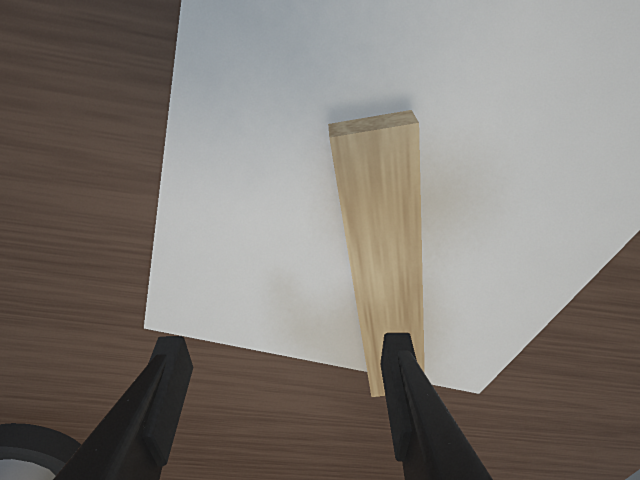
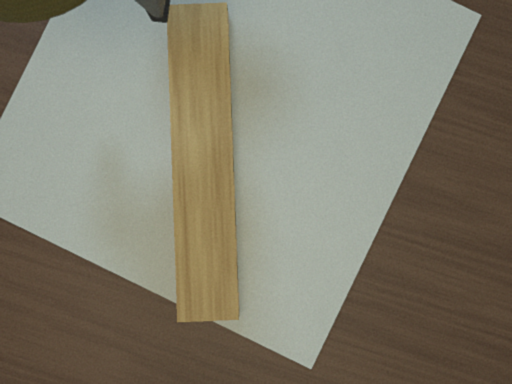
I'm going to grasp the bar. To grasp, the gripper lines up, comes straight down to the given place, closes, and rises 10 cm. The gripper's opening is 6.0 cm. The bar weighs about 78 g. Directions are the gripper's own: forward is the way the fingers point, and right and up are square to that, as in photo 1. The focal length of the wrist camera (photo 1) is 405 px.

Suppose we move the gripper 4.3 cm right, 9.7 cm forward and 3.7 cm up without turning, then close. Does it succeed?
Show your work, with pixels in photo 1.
Open fingertips: (320, 121) and (453, 119)
Their height above the table: 0.8 cm
Way in: clear.
The fingers overlap it by 0.9 cm from their tips.
Width at the pads: 3.9 cm
Once gripped, the pads press on it head-on.
Weight: about 78 g
Center of mass: (386, 286), 10.0 cm horizontally from the middle of where it's gripped
The pads can hold that.
Answer: Yes

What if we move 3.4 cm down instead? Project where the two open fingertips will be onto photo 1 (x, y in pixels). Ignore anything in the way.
(207, 411) and (373, 408)

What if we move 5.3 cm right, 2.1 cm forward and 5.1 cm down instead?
(347, 385) and (487, 383)

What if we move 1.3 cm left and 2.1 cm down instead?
(163, 391) and (339, 388)

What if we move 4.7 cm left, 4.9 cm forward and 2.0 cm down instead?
(118, 290) and (256, 288)
